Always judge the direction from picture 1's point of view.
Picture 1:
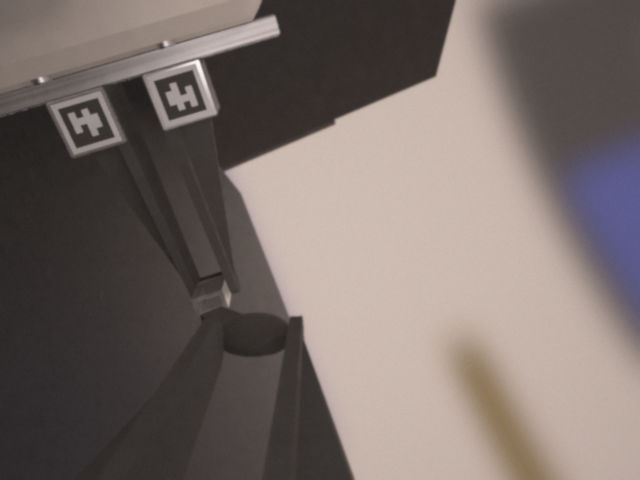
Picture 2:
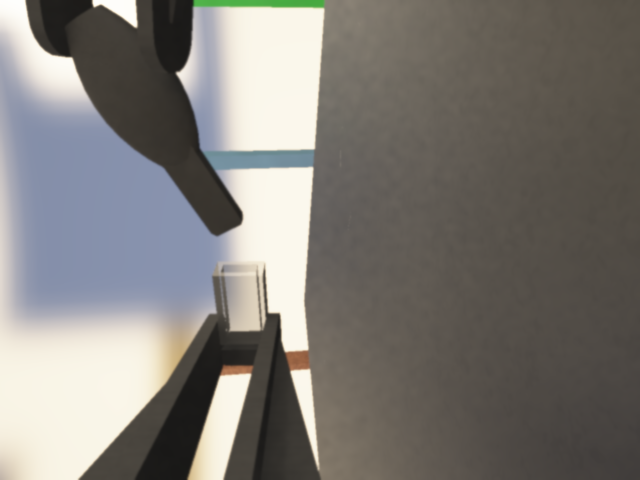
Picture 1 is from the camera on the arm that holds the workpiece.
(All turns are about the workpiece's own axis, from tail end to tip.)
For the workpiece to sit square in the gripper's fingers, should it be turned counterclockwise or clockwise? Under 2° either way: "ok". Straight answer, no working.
clockwise
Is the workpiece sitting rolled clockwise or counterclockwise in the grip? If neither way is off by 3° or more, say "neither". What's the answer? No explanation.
counterclockwise
